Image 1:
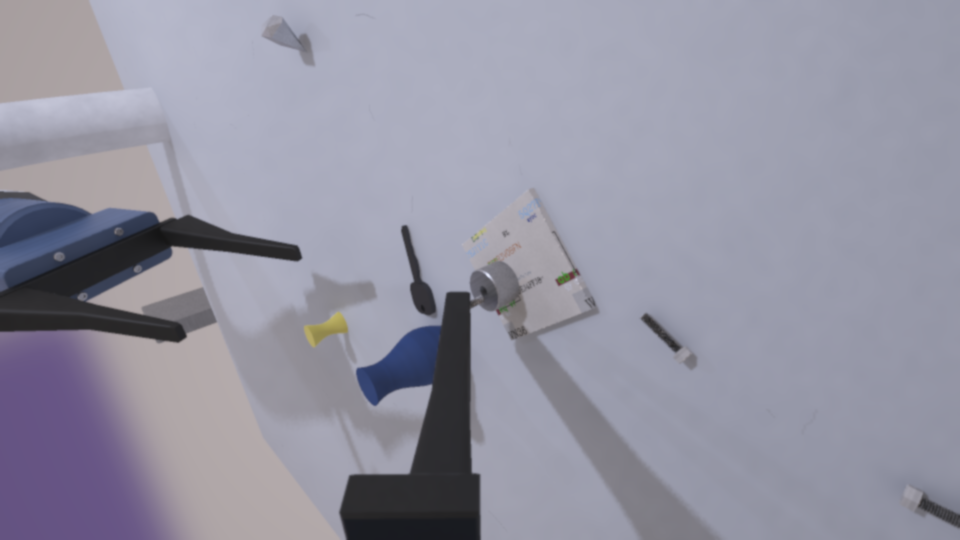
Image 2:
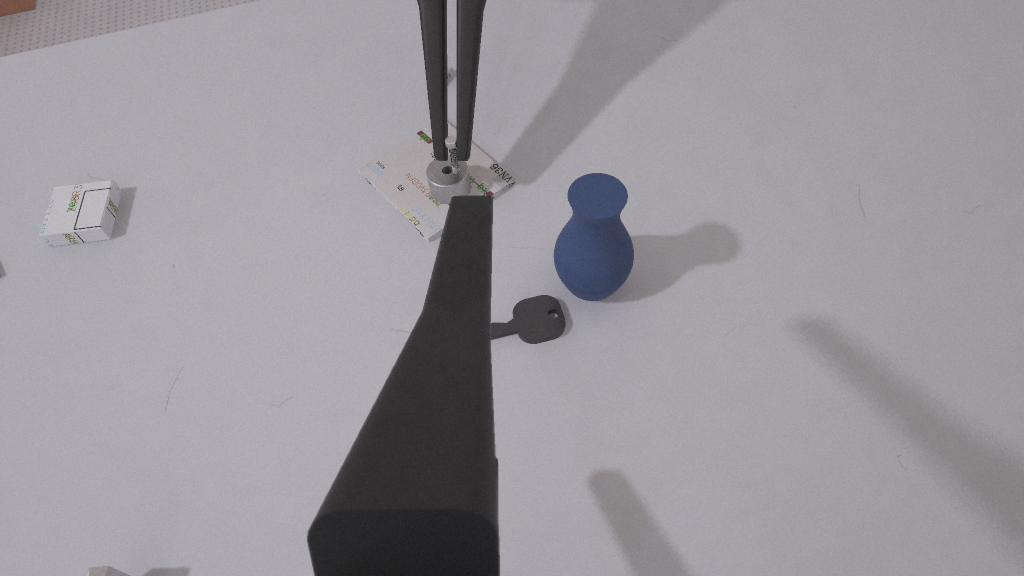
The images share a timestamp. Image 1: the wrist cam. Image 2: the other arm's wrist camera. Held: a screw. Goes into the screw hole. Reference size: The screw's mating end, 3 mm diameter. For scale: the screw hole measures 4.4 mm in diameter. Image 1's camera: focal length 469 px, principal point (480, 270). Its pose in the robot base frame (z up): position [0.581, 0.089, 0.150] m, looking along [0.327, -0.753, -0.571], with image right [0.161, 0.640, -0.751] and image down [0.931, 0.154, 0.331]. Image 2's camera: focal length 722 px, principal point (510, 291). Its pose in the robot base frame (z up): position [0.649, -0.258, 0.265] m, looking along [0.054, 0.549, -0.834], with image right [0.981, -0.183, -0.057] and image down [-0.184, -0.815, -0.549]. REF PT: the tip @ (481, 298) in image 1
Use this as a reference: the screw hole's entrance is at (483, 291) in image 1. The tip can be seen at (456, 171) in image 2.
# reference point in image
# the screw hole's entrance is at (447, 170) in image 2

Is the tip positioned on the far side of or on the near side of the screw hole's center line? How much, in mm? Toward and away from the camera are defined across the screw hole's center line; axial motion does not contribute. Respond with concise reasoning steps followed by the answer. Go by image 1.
Image 1: tip at (481, 298), screw hole at (483, 291)
Image 2: tip at (456, 171), screw hole at (447, 170)
Let g be the gap along the axis, d the offset away from image 1's camera, and s the offset downward in image 1
s ≈ 2.5 mm
In image 1 it looks 2.0 mm out along the axis: 0.83 g + 0.56 d = 2.0
In image 2 it looks -1.1 mm out along the axis: 0.69 g - 0.64 d + 0.33 s = -1.1
Solving: g = 0.2 mm, d = 3.2 mm
=> 3.2 mm to the far side
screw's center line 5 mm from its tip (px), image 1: (472, 303)
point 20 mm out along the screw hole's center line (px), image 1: (443, 310)
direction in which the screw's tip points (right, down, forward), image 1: [0.72, -0.34, 0.61]
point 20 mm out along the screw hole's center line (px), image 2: (440, 134)
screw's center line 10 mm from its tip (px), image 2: (453, 153)
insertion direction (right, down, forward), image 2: [0.06, 0.55, 0.83]
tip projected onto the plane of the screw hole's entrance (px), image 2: (456, 171)
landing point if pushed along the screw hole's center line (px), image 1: (482, 298)
